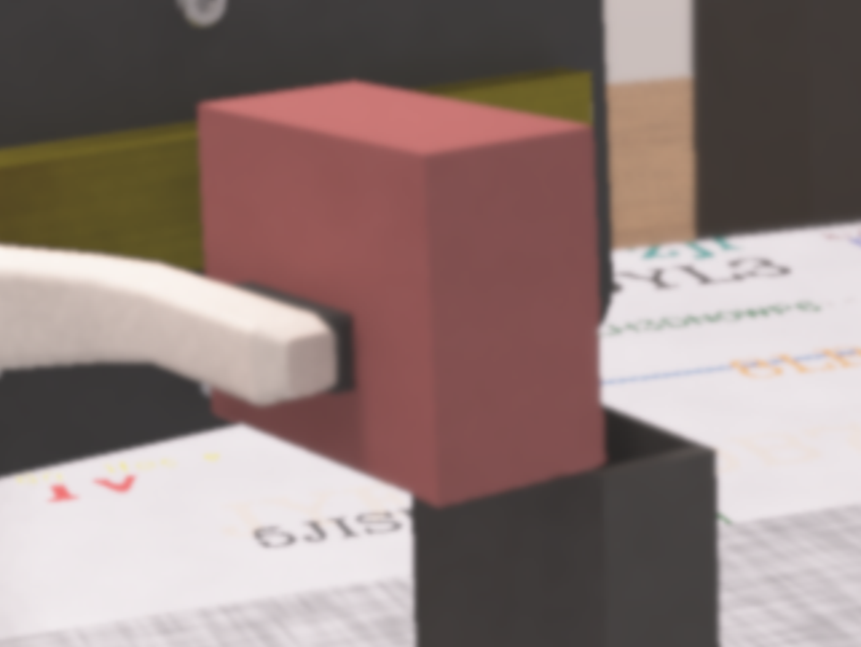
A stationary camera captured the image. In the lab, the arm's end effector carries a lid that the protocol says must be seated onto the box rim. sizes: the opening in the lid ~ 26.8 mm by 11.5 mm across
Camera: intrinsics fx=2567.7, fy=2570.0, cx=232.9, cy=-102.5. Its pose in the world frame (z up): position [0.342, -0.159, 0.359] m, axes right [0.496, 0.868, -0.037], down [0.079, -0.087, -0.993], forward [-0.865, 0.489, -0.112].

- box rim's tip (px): [555, 418]
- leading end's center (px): [399, 439]
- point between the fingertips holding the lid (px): [441, 334]
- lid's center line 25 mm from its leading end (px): [386, 118]
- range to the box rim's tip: 21.0 cm
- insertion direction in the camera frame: [0.04, 0.99, 0.11]
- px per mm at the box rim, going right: 12.6
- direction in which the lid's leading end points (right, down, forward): [0.05, 1.00, 0.08]
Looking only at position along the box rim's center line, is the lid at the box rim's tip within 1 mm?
yes
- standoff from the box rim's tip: 1 mm
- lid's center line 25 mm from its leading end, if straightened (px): [389, 120]
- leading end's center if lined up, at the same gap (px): [555, 408]
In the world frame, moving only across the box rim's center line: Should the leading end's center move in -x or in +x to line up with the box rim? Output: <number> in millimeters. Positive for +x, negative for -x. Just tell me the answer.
1
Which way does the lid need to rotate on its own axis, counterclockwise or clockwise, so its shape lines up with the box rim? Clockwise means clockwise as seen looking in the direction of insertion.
clockwise
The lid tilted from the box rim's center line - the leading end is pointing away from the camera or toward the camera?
toward
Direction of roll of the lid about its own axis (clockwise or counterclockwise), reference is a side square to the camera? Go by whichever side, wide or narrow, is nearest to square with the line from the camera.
counterclockwise
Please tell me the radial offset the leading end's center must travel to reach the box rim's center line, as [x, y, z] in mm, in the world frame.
[0.9, 14.3, 0.0]
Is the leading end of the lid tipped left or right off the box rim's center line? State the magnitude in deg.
right, 1 degree
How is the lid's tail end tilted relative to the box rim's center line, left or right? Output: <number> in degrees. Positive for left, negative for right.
1
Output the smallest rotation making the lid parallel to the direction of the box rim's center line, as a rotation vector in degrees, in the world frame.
[0, 2, 0]
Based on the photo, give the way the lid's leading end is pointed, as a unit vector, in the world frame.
[0.03, -0.01, -1.00]
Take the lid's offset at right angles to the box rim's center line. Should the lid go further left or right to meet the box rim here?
right
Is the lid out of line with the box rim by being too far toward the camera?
Yes
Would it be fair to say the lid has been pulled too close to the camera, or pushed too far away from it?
pulled
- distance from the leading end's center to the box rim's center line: 14 mm
